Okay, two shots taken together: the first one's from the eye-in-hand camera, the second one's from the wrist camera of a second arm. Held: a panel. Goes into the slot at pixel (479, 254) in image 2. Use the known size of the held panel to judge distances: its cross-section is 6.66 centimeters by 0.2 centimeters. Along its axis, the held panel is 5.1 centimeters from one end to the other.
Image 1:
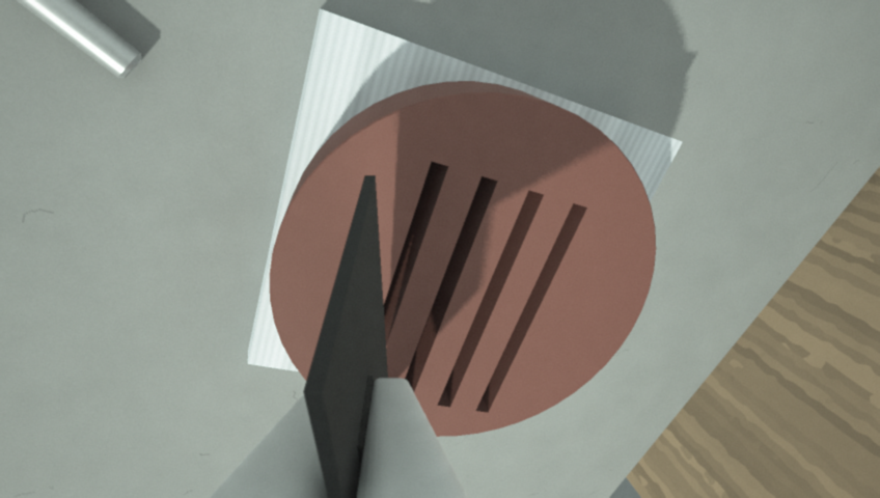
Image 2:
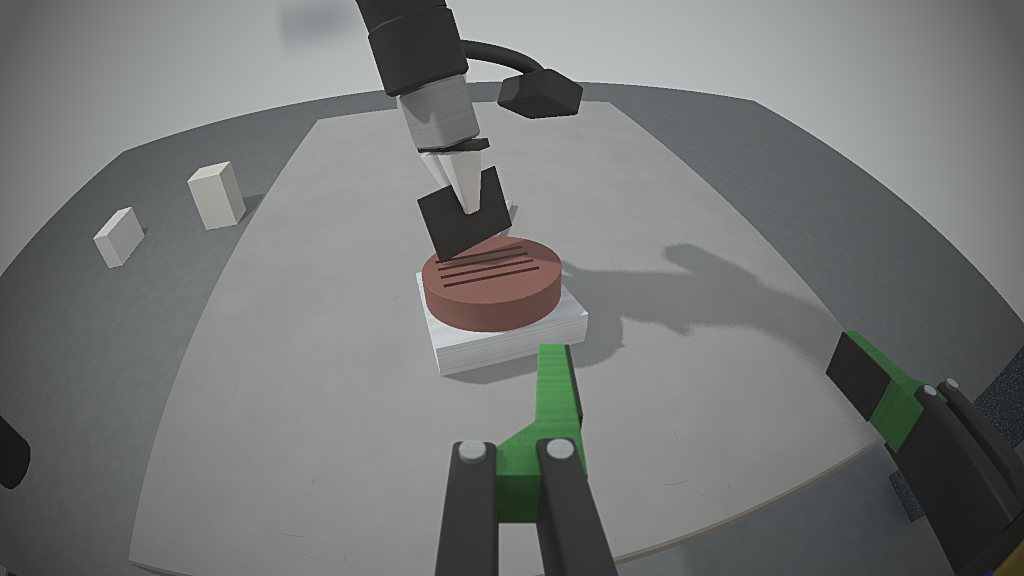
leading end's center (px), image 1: x=379, y=302
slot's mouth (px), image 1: x=396, y=291
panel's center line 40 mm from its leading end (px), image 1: x=354, y=466
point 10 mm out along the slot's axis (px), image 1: x=399, y=313
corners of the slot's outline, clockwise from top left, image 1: x=431, y=161, x=448, y=166, x=368, y=395, x=354, y=393
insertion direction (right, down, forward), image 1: [-0.15, -0.43, 0.89]
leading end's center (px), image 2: x=477, y=243
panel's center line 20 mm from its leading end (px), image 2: x=469, y=220
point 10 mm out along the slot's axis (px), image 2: x=478, y=242
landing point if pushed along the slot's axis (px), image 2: x=478, y=251
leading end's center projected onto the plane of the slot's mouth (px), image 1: x=378, y=287

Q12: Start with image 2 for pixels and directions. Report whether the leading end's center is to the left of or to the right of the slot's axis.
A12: left

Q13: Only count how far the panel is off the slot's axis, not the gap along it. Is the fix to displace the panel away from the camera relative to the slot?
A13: No

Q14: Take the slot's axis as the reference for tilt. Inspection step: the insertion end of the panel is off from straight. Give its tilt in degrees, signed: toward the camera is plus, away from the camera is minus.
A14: 2°

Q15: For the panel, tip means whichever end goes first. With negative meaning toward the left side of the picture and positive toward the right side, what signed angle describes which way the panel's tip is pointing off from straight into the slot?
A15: +12°

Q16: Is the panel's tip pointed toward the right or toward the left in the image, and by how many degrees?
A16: Toward the right, 12°

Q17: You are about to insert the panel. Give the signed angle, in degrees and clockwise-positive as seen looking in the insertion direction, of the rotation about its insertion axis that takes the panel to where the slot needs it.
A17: +18°

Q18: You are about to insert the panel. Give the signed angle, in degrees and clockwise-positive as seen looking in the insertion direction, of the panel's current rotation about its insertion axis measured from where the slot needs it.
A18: -18°

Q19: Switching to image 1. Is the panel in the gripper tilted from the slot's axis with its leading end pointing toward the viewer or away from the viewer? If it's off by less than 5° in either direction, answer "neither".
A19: toward

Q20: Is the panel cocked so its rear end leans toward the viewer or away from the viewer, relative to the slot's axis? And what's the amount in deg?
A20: away, 9°

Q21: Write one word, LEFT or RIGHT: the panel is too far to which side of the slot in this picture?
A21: LEFT
